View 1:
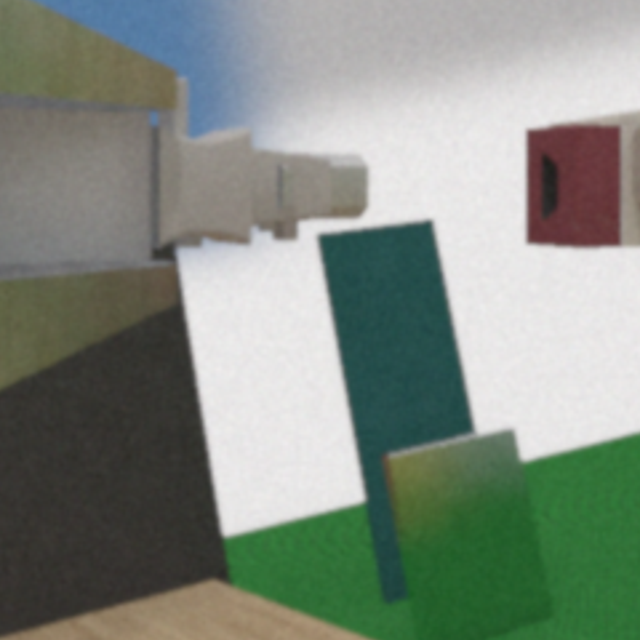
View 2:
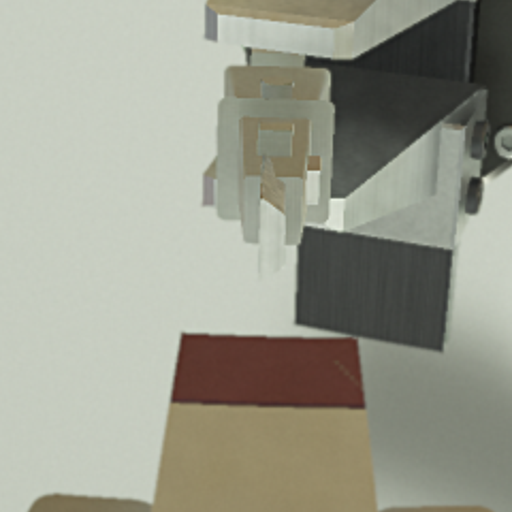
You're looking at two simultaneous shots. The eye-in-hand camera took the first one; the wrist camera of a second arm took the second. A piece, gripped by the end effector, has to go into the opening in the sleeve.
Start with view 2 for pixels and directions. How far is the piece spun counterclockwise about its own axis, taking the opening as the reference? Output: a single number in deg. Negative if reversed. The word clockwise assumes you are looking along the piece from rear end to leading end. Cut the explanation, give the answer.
0.0

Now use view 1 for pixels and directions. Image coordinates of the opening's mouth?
(549, 186)

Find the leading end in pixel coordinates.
(364, 186)

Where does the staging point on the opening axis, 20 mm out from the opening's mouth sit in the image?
(415, 186)

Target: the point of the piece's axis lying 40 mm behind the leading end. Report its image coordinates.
(16, 186)

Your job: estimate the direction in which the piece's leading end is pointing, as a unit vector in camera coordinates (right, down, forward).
[0.92, 0.00, 0.40]

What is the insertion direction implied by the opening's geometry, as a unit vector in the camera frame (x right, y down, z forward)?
[0.92, 0.00, 0.40]

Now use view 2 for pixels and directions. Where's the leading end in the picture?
(271, 241)

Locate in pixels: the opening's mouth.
(266, 444)

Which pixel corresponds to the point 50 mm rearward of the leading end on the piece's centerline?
(277, 59)

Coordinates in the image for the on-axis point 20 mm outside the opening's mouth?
(270, 282)

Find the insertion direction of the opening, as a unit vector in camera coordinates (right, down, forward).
[0.04, 0.23, -0.97]

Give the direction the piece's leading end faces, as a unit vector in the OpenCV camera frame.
[0.04, 0.23, -0.97]

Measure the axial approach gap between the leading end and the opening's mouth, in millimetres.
27 mm

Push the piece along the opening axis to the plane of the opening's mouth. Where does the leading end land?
(266, 444)

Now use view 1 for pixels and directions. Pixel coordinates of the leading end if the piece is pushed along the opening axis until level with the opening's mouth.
(549, 186)
